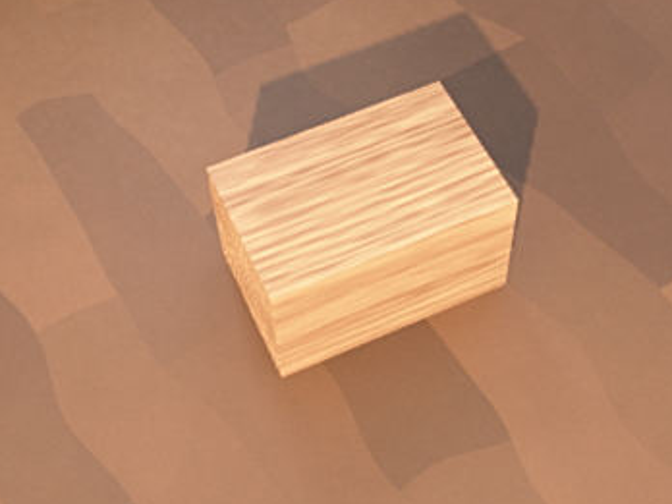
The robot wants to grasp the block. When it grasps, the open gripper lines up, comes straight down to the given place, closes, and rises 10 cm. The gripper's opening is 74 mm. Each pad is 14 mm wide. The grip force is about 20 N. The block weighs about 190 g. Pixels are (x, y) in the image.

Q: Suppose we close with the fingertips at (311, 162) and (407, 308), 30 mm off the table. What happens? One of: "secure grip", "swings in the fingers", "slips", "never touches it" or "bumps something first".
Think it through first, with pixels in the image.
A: Way in: clear.
The fingers overlap it by 27 mm from their tips.
Width at the pads: 60 mm
Once gripped, the pads press on it head-on.
Weight: about 190 g
Center of mass: (361, 228), 3 mm horizontally from the middle of where it's gripped
The pads can hold that.
Answer: secure grip
